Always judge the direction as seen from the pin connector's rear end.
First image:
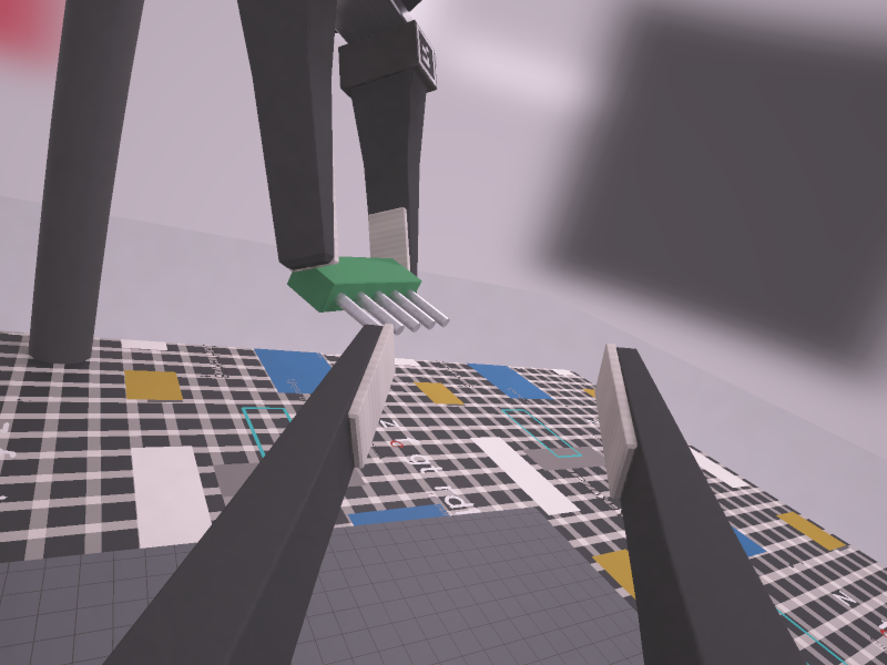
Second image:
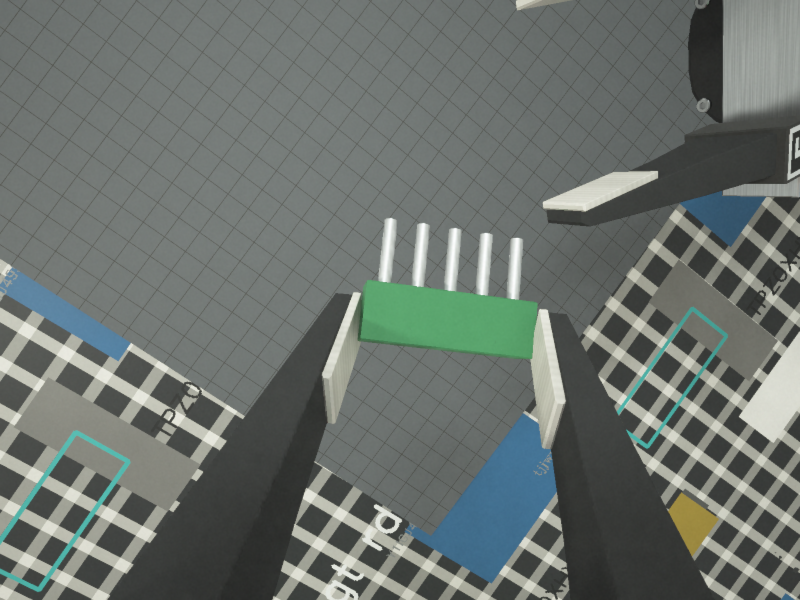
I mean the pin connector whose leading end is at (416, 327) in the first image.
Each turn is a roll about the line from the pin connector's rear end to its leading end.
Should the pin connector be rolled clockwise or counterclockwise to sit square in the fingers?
Counterclockwise

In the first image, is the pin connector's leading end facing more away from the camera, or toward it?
Toward

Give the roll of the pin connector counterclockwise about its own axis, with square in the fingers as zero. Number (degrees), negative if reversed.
-14.6
